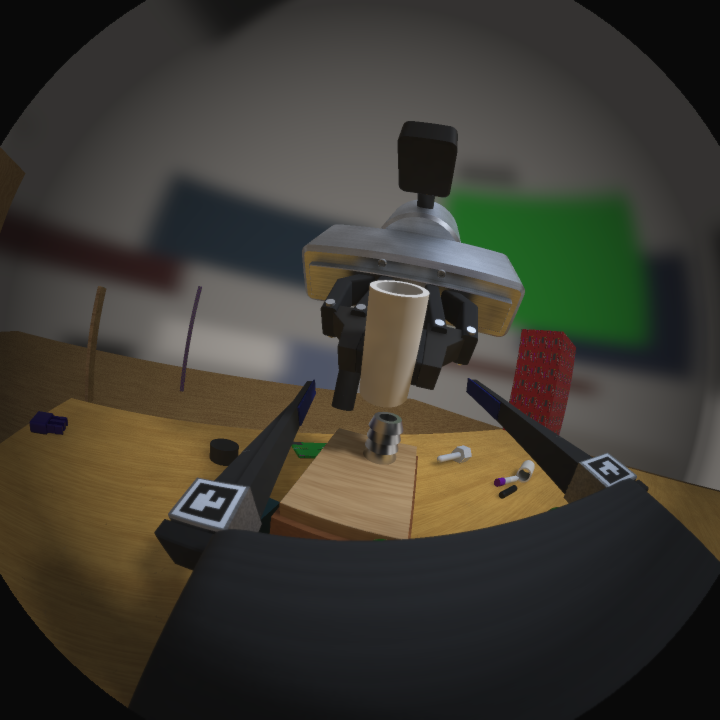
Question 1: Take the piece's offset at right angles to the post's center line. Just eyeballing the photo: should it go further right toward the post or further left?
It should go further right.
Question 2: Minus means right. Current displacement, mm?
4.4 mm
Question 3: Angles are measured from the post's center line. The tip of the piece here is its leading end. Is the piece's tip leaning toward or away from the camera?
It's leaning away from the camera.
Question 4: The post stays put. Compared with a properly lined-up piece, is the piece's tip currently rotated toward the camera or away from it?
The tip is rotated 20° away from the camera.
